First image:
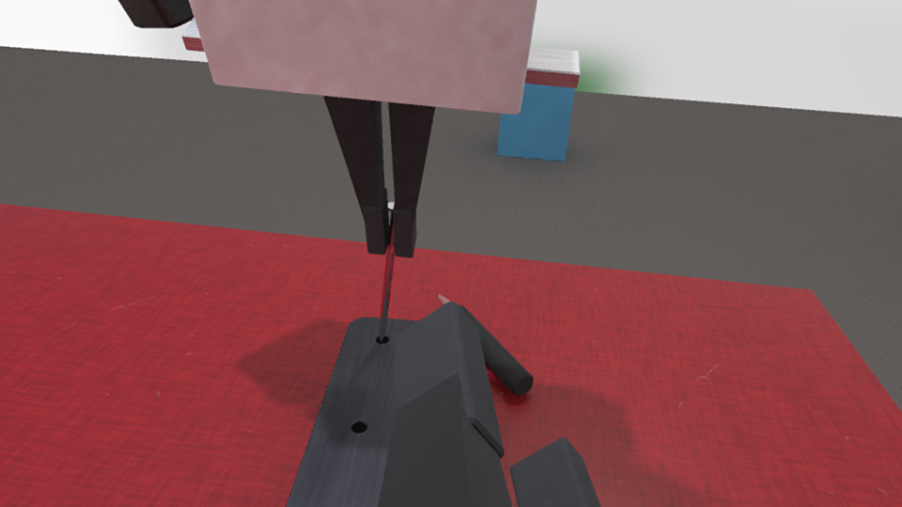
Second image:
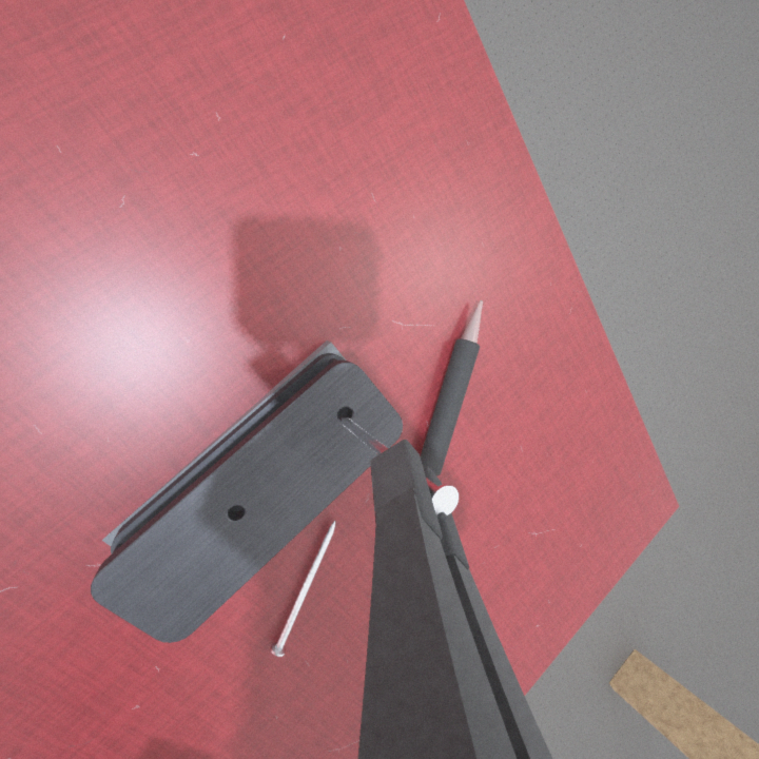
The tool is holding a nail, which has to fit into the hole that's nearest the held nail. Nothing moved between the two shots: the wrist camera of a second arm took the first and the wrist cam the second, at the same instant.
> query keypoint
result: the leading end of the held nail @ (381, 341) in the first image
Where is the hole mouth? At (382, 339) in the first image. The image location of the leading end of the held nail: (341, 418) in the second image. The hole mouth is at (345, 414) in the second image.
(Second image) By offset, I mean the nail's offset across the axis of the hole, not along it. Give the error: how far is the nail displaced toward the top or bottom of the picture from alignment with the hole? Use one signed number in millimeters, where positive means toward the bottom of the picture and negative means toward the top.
+1.2 mm

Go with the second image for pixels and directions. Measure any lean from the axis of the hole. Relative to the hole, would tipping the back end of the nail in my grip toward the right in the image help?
No

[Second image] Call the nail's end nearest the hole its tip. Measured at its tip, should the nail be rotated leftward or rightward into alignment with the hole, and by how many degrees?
Rightward, 6.4°

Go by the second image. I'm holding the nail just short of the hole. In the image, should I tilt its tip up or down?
Down

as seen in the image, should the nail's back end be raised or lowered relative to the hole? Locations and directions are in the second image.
it should be raised.
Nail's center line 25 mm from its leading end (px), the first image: (385, 298)
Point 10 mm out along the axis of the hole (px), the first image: (381, 322)
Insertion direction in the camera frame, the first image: [-0.04, 0.85, 0.52]
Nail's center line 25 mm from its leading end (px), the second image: (366, 438)
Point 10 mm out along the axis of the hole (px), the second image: (352, 421)
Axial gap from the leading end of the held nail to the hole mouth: 0.2 mm
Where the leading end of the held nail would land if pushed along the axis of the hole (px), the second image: (341, 418)
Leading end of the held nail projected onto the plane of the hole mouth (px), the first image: (381, 341)
